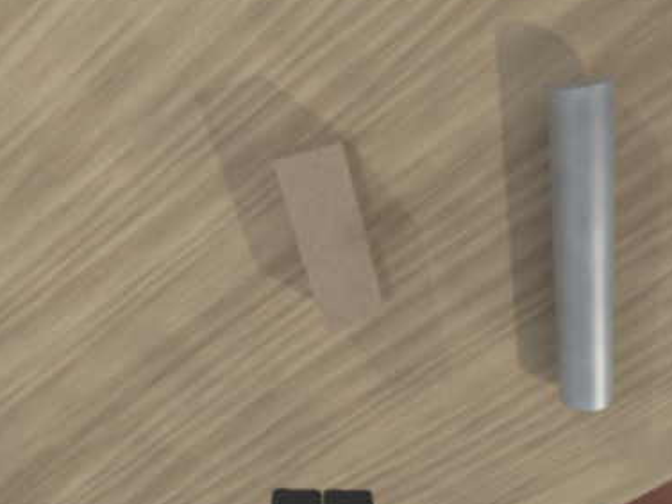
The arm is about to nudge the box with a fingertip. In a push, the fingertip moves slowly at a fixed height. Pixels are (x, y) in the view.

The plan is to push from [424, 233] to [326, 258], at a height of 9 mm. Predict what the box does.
It slides, and turns clockwise by about 40° (seen from above).
